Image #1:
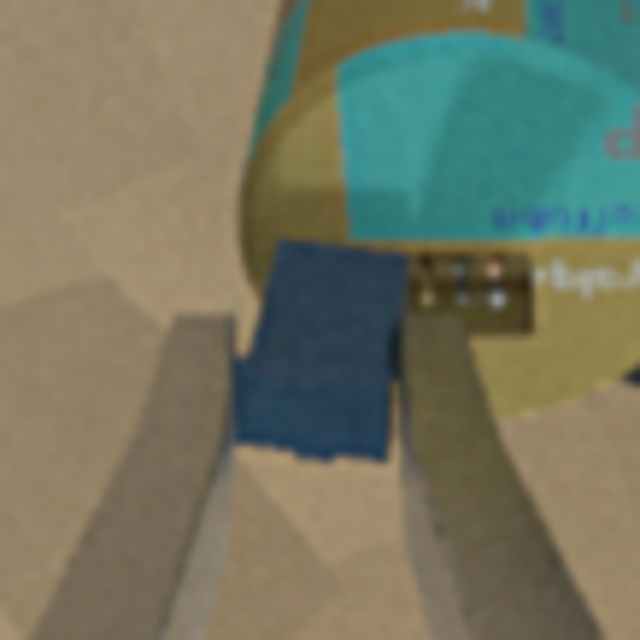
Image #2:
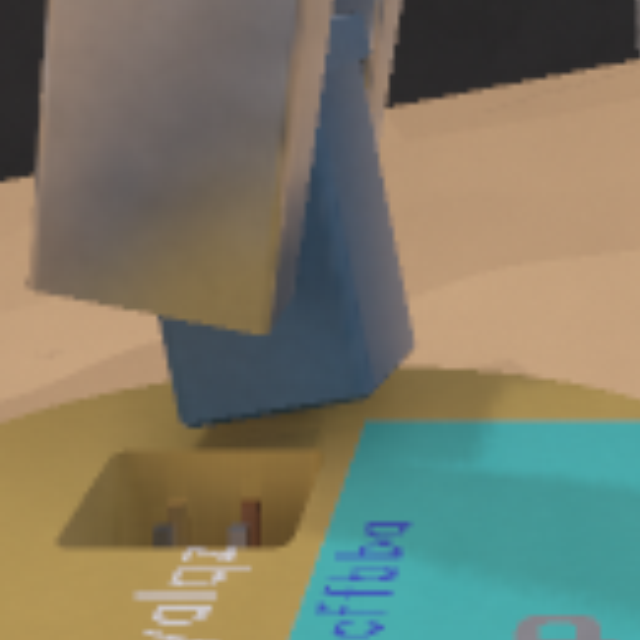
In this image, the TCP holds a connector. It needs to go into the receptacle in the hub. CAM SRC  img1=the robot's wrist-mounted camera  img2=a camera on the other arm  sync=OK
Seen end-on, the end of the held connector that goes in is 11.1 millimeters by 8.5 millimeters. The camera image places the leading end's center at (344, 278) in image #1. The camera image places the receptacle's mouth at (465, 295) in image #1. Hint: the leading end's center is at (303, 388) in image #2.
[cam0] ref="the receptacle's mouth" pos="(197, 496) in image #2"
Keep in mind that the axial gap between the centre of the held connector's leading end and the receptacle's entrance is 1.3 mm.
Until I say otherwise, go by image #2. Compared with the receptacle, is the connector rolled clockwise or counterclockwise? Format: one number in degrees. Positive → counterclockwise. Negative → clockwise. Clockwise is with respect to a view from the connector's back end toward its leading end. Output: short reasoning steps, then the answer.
Across its leading end, its midline runs from (210, 403) to (397, 373)
Matched to the receptacle, that would run from (208, 405) to (398, 371)
So it's rolled about 4° clockwise
So: -4

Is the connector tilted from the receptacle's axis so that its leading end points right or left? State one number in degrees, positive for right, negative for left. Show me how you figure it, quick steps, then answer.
Leading end at (303, 388)
10 mm back along its center line: (258, 164)
If it were straight, that would be at (296, 165)
The difference has a component of 37.1 px left
At about 23.5 px/mm, that's 37.1 / 23.5 = 1.6 mm
Its back end leans asin(1.6 / 10) = 9° that way, so its leading end points right
So: 9

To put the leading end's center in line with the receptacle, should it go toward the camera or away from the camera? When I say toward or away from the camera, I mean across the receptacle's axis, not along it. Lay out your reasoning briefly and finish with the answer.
Image #2: leading end at (303, 388), receptacle at (197, 496)
Image #1: leading end at (344, 278), receptacle at (465, 295)
Let g be the gap along the axis, d the offset away from image #2's camera, and s the offset to the right in image #2
s ≈ 4.6 mm
In image #2 it looks 4.4 mm out along the axis: 0.94 g + 0.34 d - 0.01 s = 4.4
In image #1 it looks -10.3 mm across the axis (right is positive): -0.96 d - 0.26 s = -10.3
Solving: g = 1.3 mm, d = 9.5 mm
So: Toward

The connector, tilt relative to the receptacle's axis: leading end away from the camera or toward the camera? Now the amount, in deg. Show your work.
If it were straight, the connector would be seen about 73° from end-on
It's seen about 80° from end-on
Its back end leans 80 - 73 = 7° away from the camera, so its leading end points toward the camera
So: Toward, 7 degrees
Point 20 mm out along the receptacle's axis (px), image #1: (455, 447)
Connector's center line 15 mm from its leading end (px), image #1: (311, 413)
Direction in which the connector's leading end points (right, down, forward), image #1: [0.18, -0.70, 0.69]
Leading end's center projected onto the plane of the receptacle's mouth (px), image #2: (304, 417)
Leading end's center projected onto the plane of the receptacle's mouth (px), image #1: (345, 268)

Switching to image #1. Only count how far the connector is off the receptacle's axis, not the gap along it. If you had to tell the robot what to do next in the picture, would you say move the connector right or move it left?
I'd say move it right.
